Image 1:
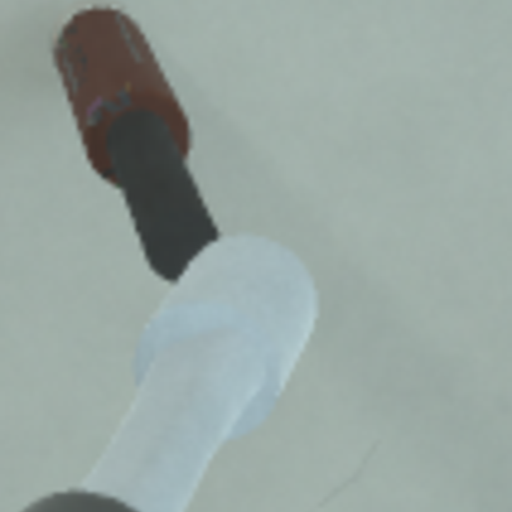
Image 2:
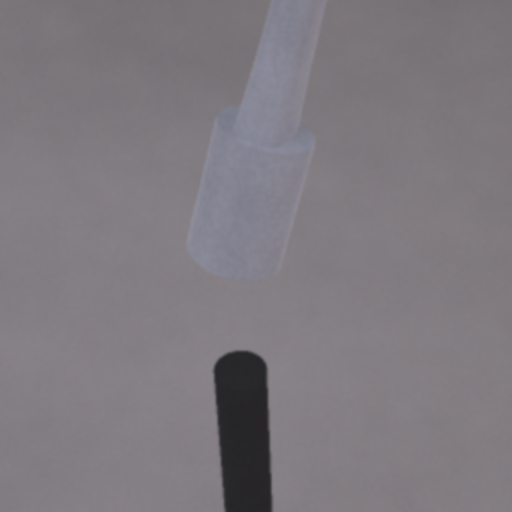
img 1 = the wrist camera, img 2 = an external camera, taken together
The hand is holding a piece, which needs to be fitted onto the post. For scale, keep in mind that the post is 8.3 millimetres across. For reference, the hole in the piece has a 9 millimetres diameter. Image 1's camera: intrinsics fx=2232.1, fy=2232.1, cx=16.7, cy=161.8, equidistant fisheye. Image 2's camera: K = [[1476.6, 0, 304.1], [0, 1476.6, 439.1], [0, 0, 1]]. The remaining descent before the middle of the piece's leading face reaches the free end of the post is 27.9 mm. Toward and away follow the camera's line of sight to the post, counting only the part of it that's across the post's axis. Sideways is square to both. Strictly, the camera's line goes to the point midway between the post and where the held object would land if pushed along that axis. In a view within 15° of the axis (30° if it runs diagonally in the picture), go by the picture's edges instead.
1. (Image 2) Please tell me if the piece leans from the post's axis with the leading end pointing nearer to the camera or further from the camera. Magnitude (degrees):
12.6° nearer
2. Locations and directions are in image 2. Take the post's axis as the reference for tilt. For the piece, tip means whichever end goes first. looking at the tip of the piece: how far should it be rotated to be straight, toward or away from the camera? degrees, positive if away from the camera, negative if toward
+12.6°
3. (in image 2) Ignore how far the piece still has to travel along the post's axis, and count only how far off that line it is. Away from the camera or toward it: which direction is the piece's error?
Toward the camera.
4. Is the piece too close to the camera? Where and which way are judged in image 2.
Yes.
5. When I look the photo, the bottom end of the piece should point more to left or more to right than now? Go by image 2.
right
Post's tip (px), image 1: [183, 247]
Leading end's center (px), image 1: [249, 300]
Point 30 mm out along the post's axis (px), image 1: [223, 343]
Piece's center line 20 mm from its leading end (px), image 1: [205, 374]
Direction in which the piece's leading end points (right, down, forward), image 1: [0.29, -0.27, 0.92]
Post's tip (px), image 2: [240, 369]
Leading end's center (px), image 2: [233, 256]
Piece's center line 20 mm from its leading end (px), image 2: [267, 125]
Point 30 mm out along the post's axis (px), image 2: [231, 222]
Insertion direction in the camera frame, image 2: [0.01, 0.64, 0.76]
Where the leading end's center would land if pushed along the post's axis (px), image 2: [241, 391]
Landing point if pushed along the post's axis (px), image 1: [208, 214]
